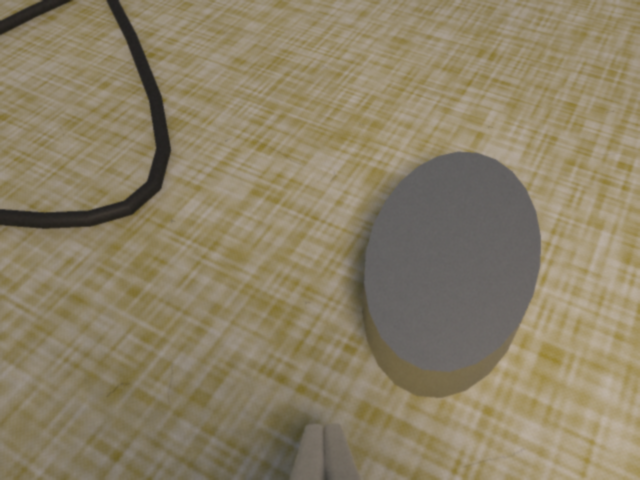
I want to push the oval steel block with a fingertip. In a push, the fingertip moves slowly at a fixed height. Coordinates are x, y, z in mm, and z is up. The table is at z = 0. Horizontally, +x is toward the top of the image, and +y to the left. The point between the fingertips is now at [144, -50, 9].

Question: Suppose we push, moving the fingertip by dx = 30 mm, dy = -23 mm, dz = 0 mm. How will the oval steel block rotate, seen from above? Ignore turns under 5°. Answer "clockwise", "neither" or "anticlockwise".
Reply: neither
